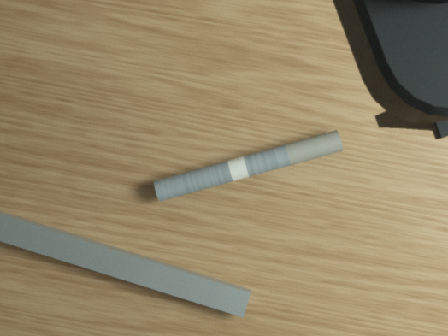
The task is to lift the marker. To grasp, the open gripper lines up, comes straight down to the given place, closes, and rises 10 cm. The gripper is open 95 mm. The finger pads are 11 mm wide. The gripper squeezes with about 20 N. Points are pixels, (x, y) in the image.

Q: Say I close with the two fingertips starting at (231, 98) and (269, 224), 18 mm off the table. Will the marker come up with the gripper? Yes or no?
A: No
